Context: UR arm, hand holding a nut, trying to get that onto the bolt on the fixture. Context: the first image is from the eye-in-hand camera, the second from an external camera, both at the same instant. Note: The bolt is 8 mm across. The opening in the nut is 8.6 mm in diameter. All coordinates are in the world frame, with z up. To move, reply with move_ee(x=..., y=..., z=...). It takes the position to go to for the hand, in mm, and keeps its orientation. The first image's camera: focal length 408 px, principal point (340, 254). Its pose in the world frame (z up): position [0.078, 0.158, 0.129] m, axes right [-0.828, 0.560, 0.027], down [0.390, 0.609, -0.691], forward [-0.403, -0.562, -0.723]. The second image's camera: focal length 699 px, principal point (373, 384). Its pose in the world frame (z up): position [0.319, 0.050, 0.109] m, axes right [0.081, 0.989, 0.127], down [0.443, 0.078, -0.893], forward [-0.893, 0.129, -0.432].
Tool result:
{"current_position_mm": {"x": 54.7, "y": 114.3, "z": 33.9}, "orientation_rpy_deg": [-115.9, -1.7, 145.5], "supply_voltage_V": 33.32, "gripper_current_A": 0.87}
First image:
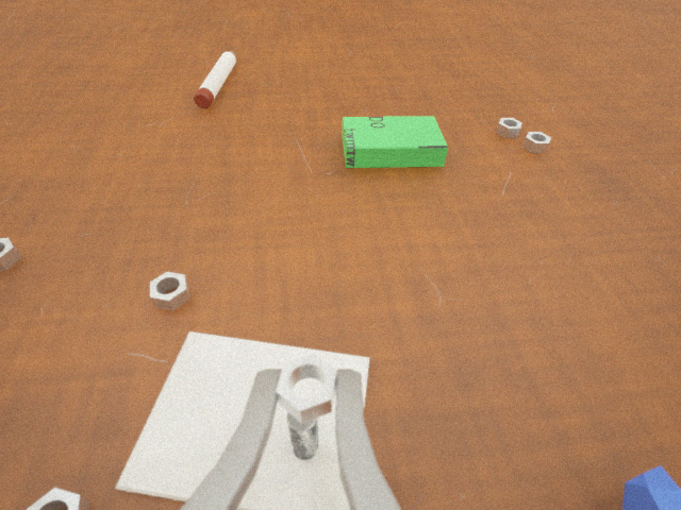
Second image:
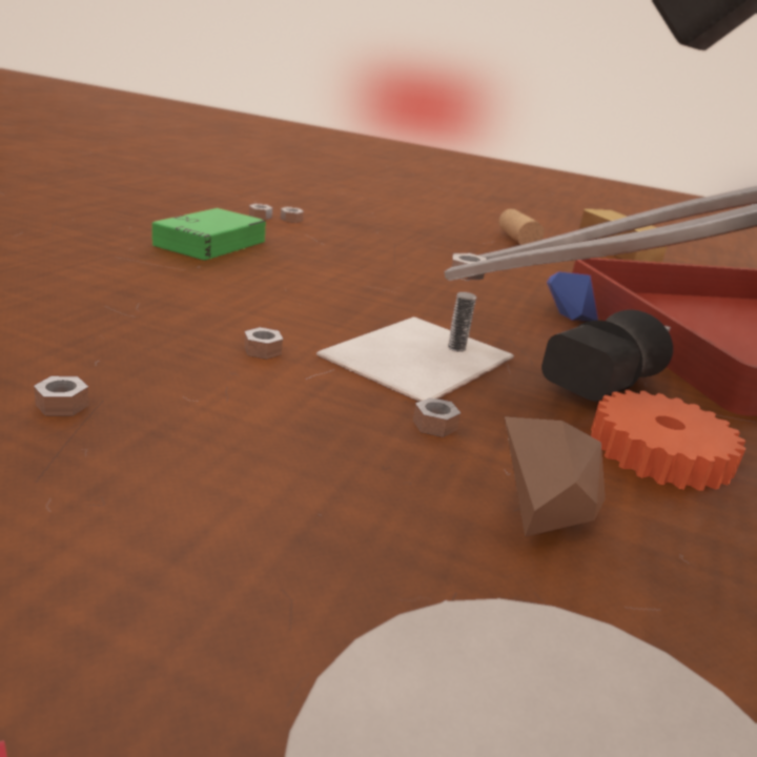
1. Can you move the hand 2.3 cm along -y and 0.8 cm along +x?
move_ee(x=62.7, y=91.3, z=33.9)
